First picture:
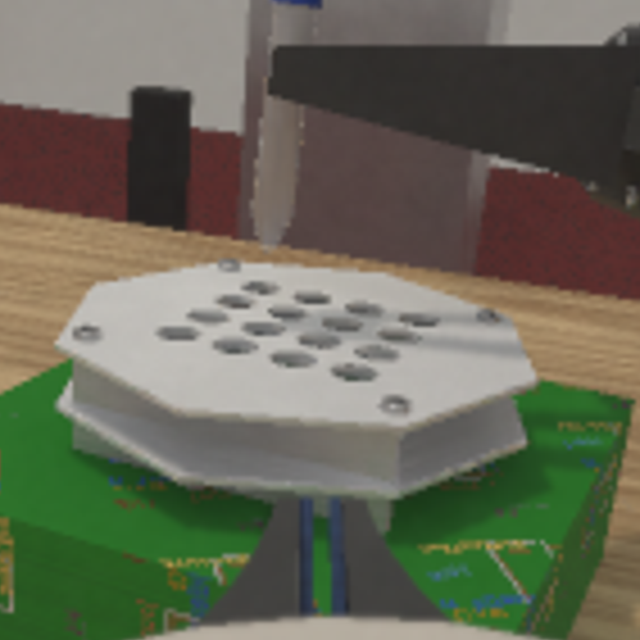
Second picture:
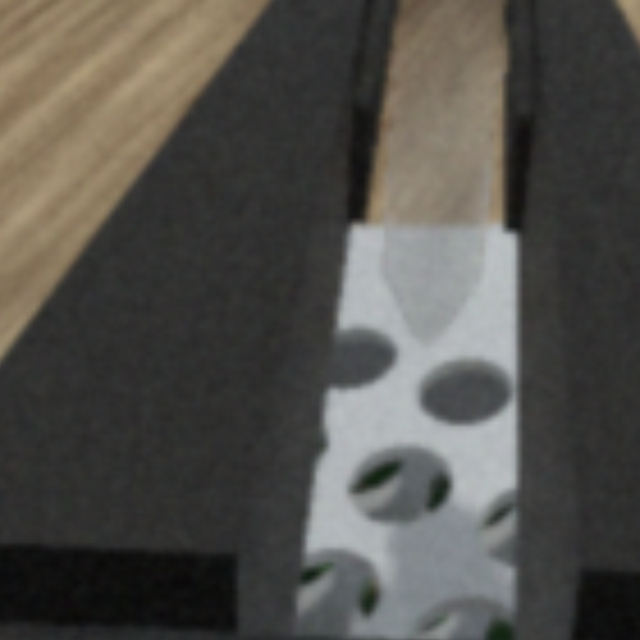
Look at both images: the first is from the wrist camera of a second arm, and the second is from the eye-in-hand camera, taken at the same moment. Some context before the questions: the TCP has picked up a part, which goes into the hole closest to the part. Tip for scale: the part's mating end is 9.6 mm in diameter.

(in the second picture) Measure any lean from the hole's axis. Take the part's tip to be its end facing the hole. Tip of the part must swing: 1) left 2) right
2
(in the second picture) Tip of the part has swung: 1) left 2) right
1
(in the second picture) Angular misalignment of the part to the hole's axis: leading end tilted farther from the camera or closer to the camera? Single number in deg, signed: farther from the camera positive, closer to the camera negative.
4
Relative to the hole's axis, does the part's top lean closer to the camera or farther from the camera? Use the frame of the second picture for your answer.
Closer
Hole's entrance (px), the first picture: (262, 328)
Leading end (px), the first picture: (267, 251)
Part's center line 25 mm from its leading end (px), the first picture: (280, 144)
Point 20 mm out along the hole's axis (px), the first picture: (267, 248)
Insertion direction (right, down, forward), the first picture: [-0.07, 0.91, 0.42]
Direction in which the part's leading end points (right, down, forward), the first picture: [-0.12, 0.94, 0.31]
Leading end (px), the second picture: (426, 337)
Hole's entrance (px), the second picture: (400, 483)
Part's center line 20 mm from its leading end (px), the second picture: (439, 170)
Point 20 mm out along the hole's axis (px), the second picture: (388, 324)
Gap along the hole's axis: 18.3 mm
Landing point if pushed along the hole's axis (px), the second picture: (436, 482)
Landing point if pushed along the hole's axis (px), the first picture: (263, 323)
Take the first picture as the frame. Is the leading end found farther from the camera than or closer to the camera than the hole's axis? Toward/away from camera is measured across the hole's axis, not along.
Farther
